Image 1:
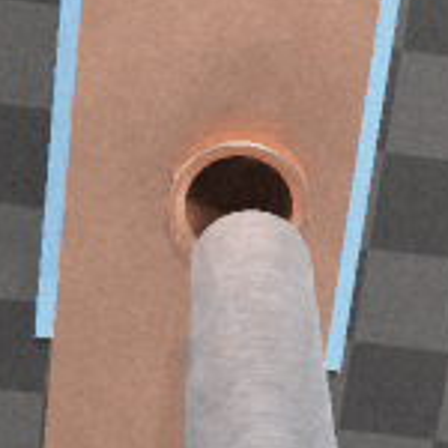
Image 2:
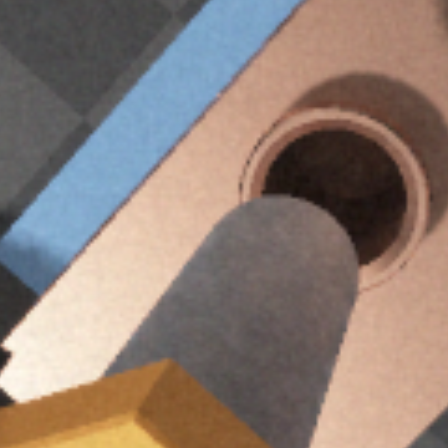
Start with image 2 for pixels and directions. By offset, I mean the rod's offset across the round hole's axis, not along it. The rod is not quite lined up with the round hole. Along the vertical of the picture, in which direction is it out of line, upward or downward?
Downward

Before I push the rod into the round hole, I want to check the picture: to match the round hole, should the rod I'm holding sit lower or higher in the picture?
higher

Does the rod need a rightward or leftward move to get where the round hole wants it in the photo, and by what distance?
Rightward, 4.1 mm

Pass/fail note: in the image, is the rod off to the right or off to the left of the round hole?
Off to the left
